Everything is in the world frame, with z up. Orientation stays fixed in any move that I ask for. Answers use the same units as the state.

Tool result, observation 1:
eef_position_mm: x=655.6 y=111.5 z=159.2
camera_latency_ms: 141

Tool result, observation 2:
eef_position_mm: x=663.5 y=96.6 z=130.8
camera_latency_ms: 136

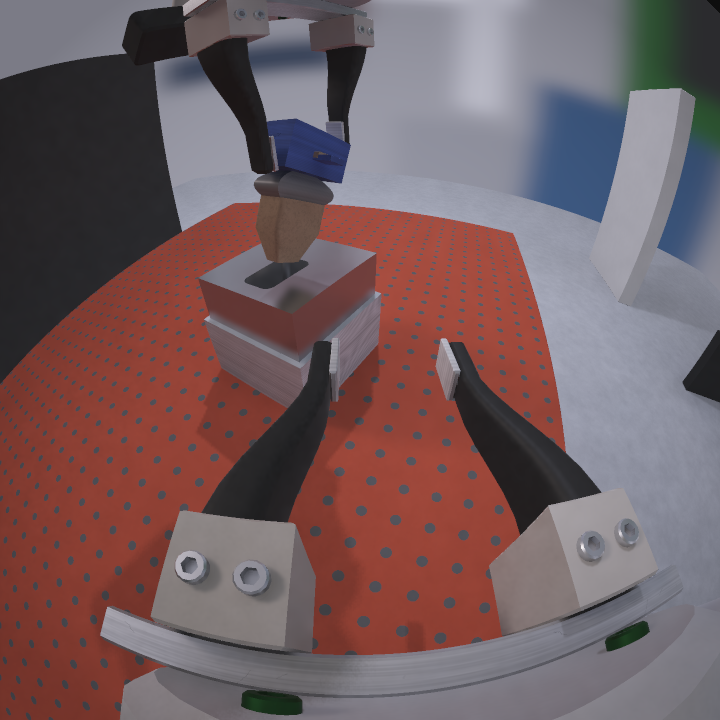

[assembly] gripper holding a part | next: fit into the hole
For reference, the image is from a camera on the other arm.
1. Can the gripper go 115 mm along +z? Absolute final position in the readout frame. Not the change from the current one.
x=663.5 y=96.6 z=245.8

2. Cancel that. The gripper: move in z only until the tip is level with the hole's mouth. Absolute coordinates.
x=663.5 y=96.6 z=119.6

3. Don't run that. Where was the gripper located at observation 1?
x=655.6 y=111.5 z=159.2
